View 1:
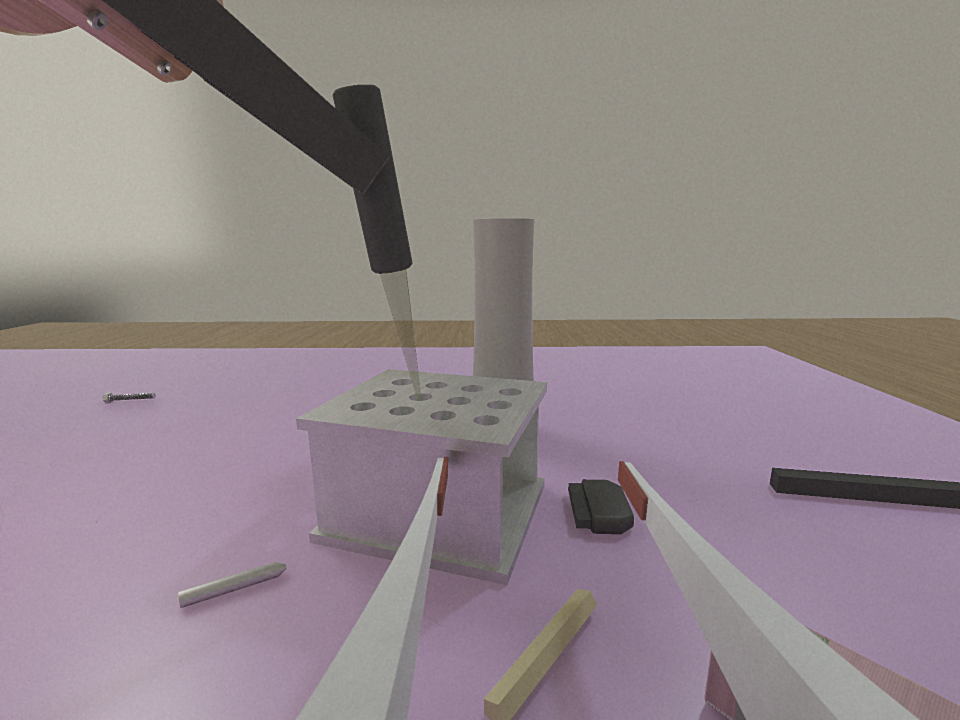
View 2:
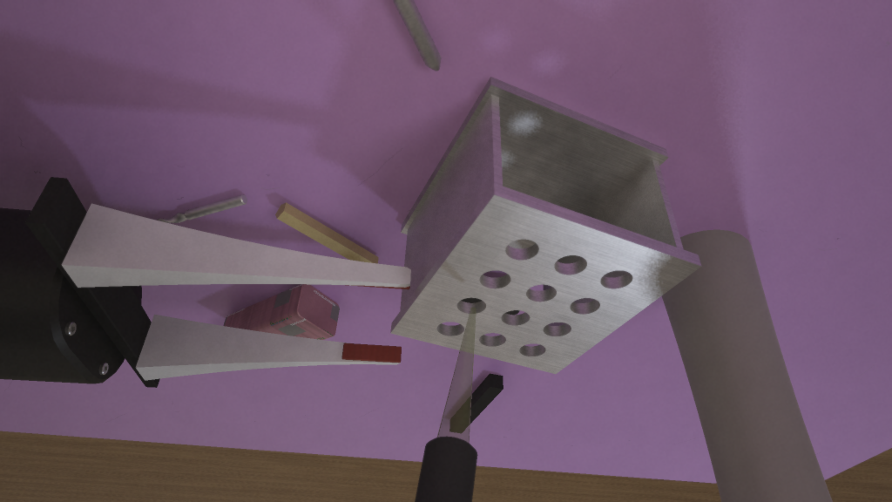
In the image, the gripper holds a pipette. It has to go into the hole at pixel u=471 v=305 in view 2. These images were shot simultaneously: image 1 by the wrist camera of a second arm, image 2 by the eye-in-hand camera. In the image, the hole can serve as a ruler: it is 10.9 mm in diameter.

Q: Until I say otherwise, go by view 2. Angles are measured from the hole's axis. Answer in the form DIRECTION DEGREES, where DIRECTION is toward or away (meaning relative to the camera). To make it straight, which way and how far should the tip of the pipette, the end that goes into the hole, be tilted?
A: toward 8
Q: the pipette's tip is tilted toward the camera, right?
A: no
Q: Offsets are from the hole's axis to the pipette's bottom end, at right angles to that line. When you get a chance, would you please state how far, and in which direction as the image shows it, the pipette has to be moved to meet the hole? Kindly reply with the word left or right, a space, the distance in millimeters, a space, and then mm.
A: left 1 mm
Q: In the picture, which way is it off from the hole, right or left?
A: right
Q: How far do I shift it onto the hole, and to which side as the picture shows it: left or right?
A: 1 mm to the left
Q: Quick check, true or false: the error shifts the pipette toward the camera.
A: True
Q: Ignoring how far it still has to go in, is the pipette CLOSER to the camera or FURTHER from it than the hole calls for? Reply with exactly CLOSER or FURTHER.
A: CLOSER
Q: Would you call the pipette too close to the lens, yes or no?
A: Yes
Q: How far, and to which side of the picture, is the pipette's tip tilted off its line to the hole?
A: 7° to the right
